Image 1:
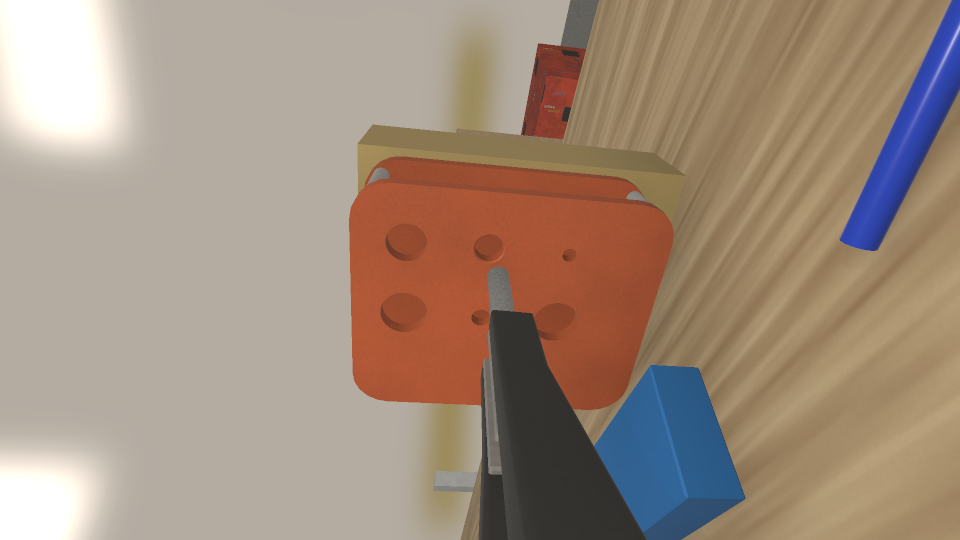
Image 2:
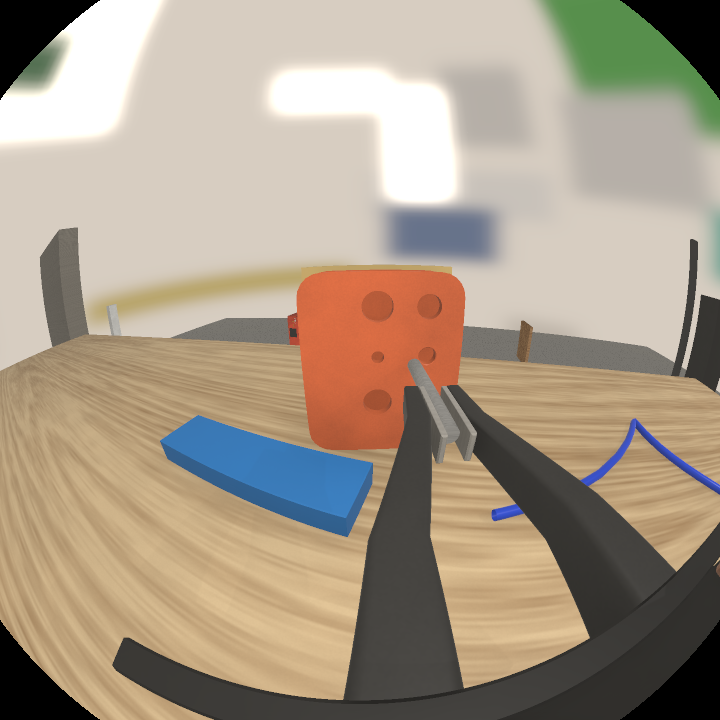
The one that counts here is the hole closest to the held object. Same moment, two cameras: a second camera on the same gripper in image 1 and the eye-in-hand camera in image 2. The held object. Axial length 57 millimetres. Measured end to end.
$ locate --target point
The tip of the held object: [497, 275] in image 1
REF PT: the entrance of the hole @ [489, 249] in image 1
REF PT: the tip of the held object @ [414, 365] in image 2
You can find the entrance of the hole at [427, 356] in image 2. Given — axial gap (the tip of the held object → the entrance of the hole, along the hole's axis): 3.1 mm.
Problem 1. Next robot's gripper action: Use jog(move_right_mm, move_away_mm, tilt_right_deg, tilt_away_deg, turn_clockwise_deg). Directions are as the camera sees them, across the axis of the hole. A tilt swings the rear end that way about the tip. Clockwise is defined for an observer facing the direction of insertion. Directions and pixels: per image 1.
jog(-1.3, -7.4, 1, 0, 0)
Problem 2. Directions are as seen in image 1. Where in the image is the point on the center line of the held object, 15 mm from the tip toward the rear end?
[501, 303]
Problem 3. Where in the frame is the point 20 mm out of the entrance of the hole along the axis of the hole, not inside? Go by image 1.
[494, 283]
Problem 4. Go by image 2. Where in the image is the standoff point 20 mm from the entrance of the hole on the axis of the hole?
[438, 372]
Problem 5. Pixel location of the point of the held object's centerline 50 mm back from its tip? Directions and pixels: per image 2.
[443, 422]
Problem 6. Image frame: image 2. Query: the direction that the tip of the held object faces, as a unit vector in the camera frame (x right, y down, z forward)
[0.00, -0.33, 0.94]
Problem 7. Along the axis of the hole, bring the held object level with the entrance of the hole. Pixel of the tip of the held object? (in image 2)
[412, 362]
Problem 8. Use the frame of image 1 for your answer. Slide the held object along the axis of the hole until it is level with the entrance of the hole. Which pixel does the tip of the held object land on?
[497, 270]
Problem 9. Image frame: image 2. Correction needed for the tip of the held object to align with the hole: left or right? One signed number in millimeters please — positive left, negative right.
-6.8
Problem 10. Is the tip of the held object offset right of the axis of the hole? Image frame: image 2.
No
